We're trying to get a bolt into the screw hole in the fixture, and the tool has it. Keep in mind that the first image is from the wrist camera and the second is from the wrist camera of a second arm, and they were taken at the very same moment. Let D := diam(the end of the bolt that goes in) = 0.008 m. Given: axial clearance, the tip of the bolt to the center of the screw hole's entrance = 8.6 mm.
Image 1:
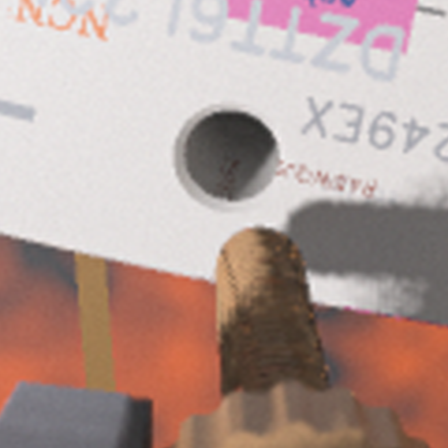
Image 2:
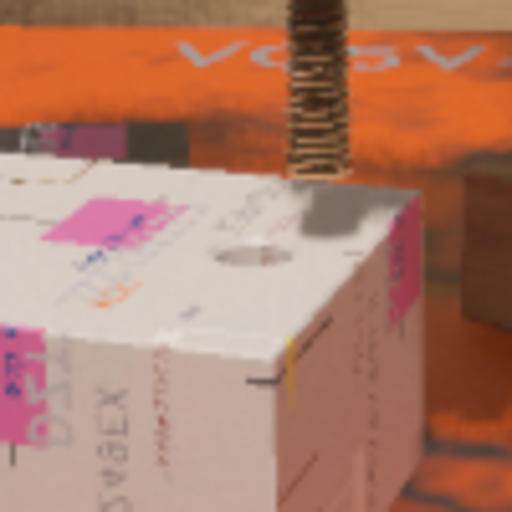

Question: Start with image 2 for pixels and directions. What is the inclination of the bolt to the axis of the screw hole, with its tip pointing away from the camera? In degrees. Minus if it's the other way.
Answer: -6
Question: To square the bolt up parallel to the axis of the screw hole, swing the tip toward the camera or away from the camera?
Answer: away
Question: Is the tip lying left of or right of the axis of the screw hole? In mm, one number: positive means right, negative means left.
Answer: 7.7
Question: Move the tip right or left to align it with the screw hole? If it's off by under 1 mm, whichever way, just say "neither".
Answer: left
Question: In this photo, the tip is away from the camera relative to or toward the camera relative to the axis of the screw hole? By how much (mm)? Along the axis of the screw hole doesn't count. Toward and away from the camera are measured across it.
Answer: away, 2.2 mm
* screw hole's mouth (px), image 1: [230, 158]
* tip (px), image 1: [259, 265]
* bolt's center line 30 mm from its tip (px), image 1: [277, 407]
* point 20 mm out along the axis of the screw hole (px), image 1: [210, 230]
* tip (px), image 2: [319, 174]
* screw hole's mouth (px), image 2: [254, 251]
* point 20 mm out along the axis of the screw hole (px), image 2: [251, 86]
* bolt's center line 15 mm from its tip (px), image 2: [317, 47]
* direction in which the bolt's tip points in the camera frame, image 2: [0.02, 0.99, 0.17]
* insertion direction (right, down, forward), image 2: [0.02, 0.96, 0.27]
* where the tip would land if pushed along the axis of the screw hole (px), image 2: [319, 244]
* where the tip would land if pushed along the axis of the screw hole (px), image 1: [265, 233]
